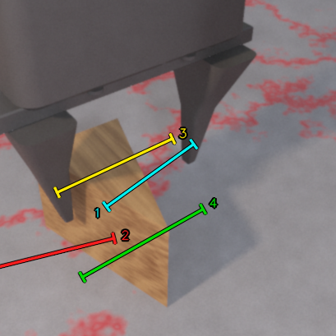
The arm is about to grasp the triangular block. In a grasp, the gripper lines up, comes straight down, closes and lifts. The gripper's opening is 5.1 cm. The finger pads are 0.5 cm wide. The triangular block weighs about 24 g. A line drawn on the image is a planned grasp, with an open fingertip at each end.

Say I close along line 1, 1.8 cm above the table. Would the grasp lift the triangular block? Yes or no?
No
